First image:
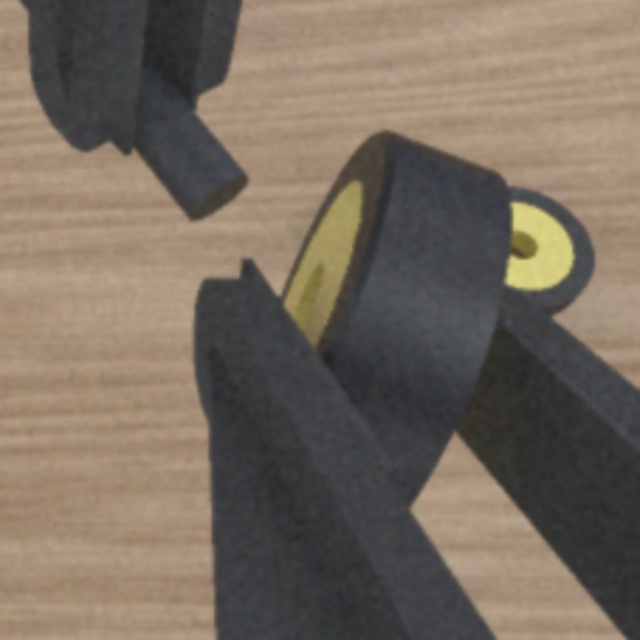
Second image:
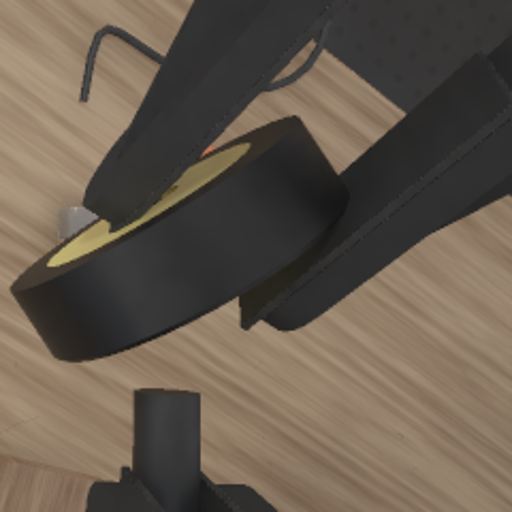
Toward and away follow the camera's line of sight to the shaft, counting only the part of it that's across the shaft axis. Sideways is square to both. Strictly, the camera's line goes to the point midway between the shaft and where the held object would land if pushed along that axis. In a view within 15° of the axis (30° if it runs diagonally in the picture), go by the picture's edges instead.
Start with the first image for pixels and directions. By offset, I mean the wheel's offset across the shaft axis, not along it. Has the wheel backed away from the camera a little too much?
No
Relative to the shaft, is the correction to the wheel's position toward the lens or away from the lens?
Away from the lens
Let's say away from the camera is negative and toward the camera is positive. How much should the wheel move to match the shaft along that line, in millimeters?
-3.9 mm
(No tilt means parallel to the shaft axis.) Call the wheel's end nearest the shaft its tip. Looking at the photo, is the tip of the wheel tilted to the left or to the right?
To the left.
